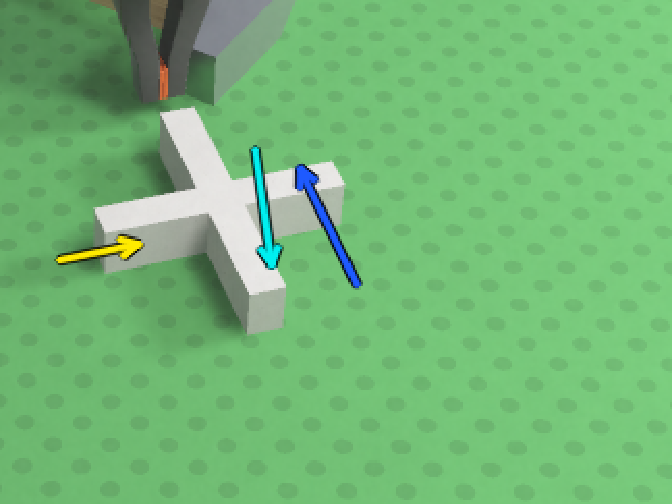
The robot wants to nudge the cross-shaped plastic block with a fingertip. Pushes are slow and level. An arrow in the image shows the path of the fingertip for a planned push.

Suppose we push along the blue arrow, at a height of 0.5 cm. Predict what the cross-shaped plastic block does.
It slides, and turns counterclockwise by about 35° (seen from above).
